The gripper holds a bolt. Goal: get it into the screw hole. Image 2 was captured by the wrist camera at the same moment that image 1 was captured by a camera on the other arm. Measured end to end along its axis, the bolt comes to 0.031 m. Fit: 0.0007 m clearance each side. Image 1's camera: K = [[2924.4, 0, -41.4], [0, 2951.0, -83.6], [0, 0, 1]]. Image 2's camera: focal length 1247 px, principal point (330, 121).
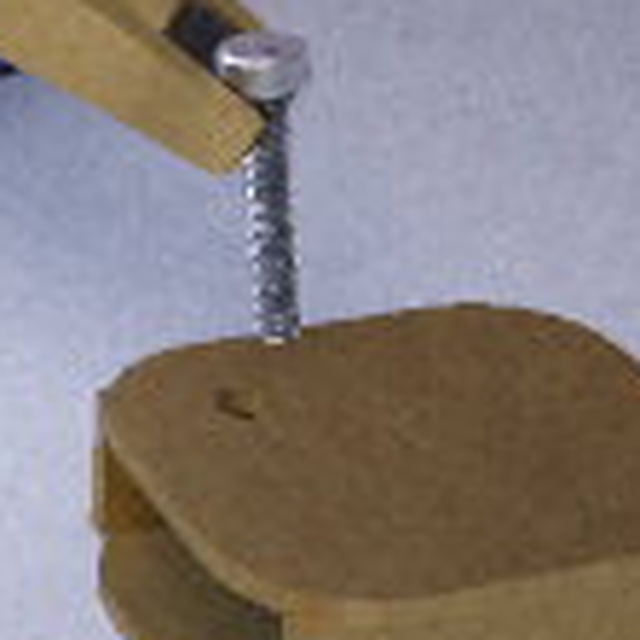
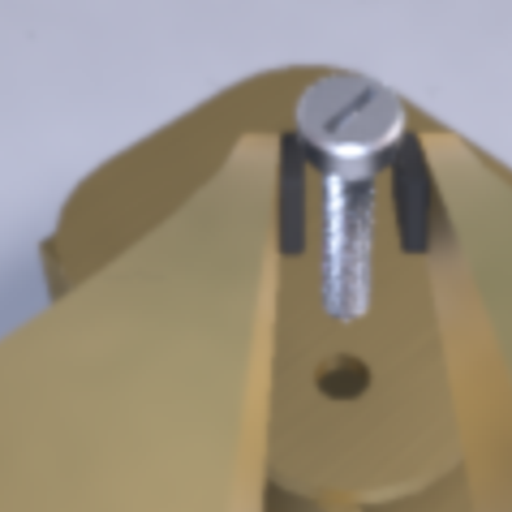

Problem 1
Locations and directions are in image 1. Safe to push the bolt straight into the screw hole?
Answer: No. Tilt the bolt's upper end 6° to the right and 2° nearer to the camera, pivoting on its tip. Move the bolt 3 mm to the left and 1 mm further from the camera. Then guide it straight in.
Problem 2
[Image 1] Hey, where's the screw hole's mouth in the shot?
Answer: (242, 402)
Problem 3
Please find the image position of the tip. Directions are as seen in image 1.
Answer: (276, 332)
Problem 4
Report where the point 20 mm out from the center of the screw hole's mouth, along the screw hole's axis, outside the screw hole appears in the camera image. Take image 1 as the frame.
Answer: (253, 229)
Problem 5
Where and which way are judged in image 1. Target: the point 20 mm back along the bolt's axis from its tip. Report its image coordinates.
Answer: (267, 152)
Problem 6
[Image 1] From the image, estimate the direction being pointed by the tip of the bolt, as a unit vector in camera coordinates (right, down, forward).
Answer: [0.08, 0.96, 0.28]
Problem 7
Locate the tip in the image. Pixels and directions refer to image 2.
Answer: (345, 301)
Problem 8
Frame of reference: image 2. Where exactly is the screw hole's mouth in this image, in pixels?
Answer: (342, 376)
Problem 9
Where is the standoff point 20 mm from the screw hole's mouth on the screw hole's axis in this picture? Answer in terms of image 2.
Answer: (346, 257)
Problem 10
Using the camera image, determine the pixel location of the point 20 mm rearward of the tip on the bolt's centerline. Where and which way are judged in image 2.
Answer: (348, 188)
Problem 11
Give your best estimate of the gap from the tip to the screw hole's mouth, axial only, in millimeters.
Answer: 9
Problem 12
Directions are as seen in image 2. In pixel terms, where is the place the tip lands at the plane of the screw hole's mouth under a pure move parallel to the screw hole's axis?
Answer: (343, 352)
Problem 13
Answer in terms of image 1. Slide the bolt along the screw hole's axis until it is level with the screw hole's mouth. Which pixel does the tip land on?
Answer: (271, 410)
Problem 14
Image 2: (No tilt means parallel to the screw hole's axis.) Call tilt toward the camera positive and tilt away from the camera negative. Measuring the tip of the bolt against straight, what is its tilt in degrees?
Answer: -7°
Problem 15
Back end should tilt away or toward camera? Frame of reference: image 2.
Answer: away
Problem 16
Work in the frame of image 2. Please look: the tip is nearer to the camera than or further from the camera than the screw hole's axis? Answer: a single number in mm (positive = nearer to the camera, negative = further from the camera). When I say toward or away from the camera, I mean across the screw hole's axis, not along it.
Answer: -3
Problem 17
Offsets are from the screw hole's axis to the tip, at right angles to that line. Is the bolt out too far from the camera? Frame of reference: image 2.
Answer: Yes
